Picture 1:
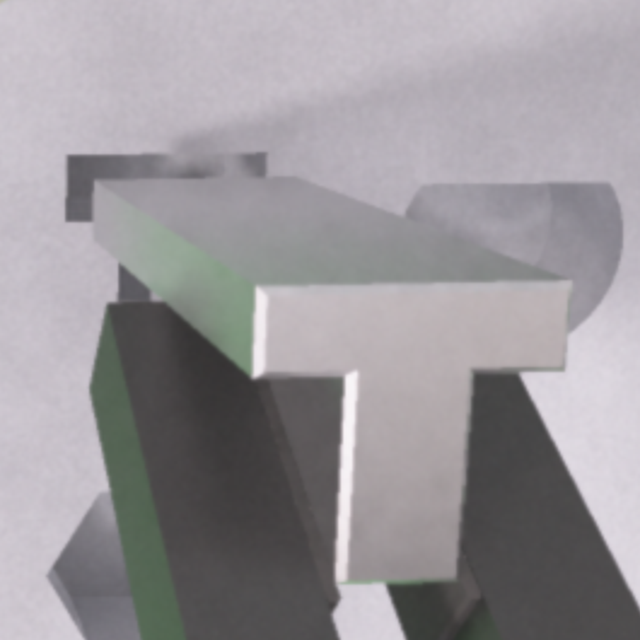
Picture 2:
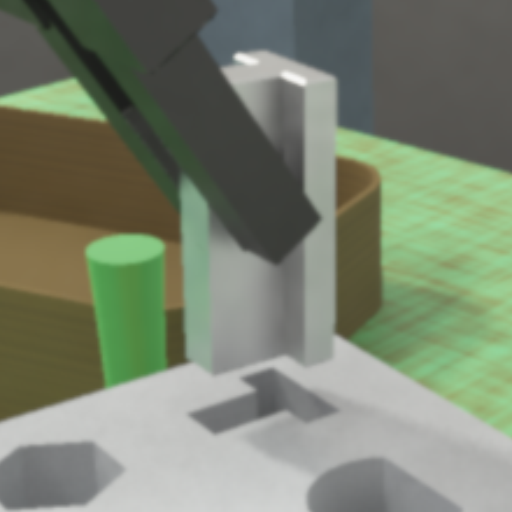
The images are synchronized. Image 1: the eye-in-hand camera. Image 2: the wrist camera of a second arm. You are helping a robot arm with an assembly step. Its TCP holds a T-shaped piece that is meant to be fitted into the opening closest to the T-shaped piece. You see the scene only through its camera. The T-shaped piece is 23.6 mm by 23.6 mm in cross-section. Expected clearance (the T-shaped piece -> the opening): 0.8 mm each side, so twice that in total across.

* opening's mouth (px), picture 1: [163, 251]
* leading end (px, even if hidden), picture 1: [190, 276]
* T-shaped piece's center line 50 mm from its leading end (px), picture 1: [368, 408]
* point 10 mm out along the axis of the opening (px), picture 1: [185, 271]
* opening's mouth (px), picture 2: [254, 405]
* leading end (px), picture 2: [251, 354]
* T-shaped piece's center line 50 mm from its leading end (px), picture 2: [246, 109]
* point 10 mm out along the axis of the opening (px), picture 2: [252, 361]
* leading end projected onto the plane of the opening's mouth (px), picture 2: [253, 406]
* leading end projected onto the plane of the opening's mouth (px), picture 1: [164, 253]
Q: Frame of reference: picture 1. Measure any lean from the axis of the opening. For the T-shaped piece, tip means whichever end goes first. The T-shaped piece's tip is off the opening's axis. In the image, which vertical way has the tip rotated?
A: Down
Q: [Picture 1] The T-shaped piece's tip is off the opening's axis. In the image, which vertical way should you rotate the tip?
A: Up
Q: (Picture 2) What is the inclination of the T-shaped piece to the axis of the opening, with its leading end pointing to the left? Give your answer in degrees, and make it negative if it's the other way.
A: 2
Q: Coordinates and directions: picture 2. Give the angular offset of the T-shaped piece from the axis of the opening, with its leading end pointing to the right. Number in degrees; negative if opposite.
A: -2
